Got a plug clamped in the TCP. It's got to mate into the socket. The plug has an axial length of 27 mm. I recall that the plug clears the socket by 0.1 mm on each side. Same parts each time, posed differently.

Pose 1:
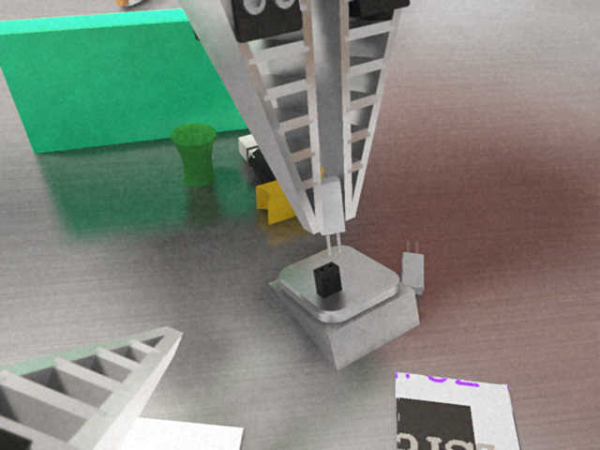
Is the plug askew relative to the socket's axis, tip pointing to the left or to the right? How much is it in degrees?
left, 1.1 deg

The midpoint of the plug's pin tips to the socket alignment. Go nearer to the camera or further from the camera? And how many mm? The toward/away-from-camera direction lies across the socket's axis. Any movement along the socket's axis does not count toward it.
nearer, 2.0 mm

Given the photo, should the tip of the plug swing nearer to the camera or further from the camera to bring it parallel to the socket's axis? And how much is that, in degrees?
nearer, 1.7 deg

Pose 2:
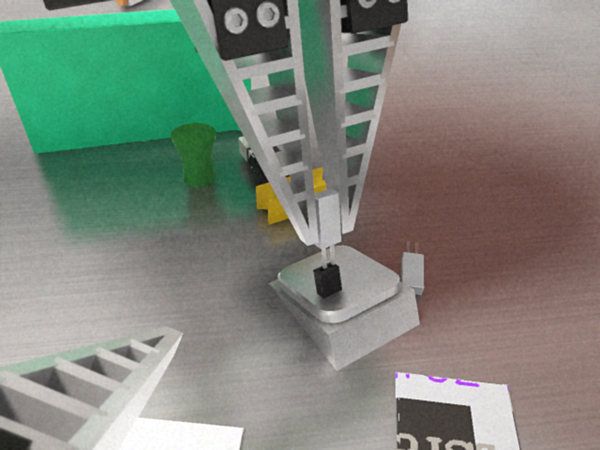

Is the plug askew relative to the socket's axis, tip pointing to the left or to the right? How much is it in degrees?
left, 4.2 deg

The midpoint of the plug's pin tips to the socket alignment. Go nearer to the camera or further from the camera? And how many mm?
nearer, 0.4 mm

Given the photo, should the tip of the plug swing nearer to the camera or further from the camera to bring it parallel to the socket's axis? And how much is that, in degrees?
nearer, 2.7 deg

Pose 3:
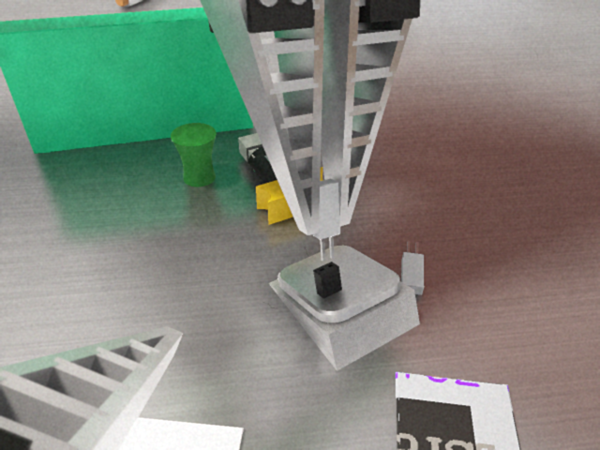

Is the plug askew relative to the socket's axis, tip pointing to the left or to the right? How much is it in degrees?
left, 4.8 deg

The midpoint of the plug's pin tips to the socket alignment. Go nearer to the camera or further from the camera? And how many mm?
nearer, 0.3 mm

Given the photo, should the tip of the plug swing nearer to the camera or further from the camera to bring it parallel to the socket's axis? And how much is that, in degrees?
further, 3.0 deg

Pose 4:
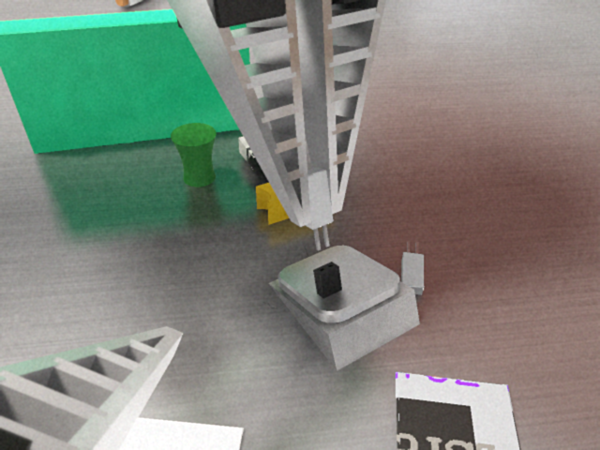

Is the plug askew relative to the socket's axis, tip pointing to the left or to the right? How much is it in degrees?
0.0 deg

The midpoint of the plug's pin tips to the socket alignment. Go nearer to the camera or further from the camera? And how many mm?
0.0 mm

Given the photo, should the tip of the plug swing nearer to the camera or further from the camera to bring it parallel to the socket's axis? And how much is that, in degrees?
0.0 deg

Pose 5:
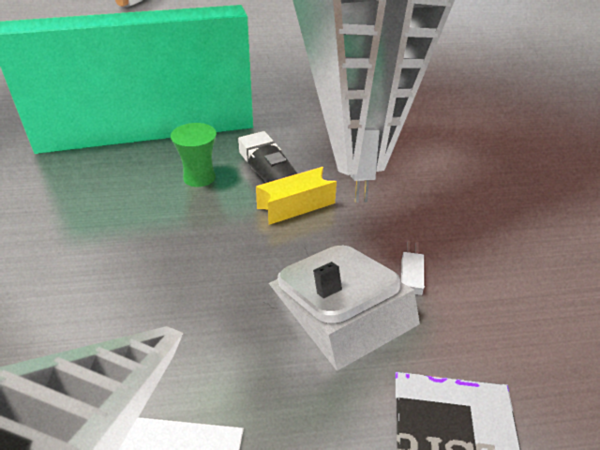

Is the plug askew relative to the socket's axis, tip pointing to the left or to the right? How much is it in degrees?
left, 10.2 deg

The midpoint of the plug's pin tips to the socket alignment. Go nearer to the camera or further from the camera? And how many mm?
nearer, 25.4 mm

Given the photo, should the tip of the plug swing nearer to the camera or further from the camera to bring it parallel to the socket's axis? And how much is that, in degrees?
further, 6.9 deg

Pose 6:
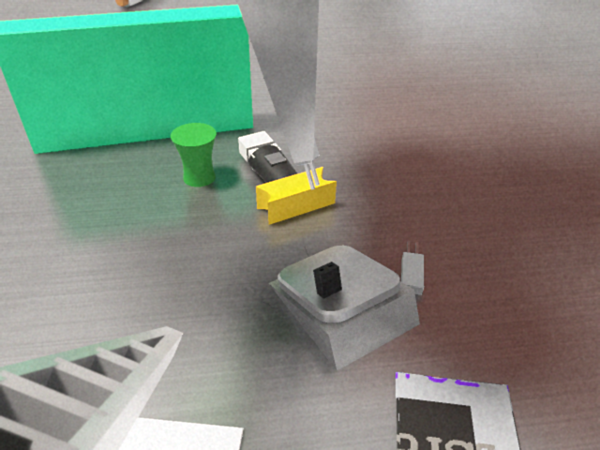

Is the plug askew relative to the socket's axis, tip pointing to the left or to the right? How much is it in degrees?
right, 7.3 deg

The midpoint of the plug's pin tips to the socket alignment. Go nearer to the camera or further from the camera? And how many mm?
nearer, 3.3 mm

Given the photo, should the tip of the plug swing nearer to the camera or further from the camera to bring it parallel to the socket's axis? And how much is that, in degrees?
further, 6.4 deg

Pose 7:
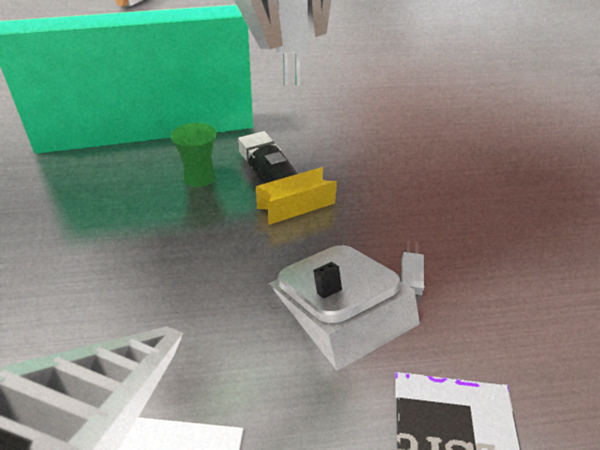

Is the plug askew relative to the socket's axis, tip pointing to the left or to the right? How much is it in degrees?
left, 8.3 deg

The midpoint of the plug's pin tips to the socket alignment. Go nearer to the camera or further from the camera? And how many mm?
further, 1.6 mm

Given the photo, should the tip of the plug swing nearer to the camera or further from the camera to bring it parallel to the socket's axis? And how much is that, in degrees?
further, 4.3 deg

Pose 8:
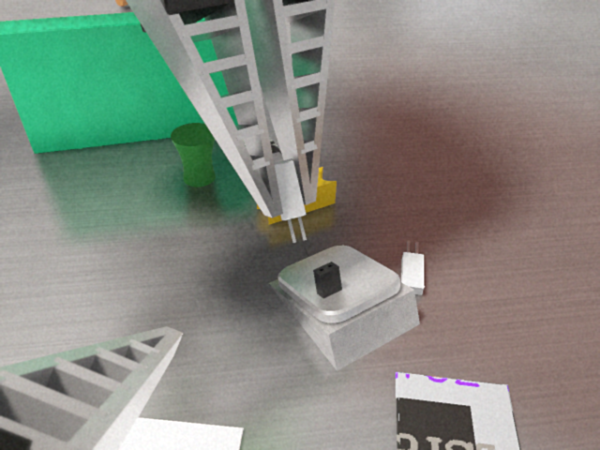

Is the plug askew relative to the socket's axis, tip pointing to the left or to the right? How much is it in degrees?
right, 4.0 deg

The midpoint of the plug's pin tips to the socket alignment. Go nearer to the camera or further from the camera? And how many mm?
nearer, 1.3 mm

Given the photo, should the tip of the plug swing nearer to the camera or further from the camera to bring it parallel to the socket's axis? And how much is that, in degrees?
further, 7.8 deg
